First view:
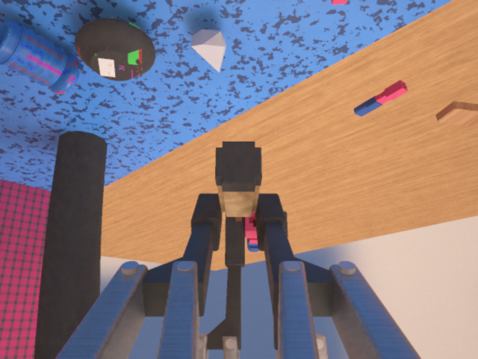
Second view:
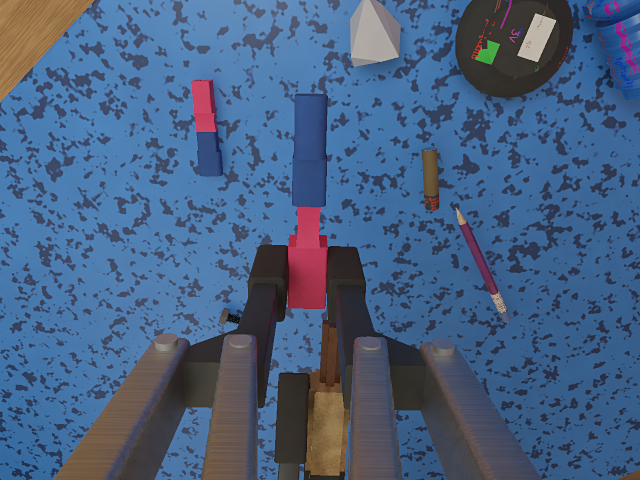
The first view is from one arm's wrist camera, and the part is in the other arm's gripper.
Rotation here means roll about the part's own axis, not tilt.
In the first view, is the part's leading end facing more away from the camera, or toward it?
toward

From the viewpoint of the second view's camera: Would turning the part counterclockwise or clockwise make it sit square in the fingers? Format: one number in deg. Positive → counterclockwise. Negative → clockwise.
0.0
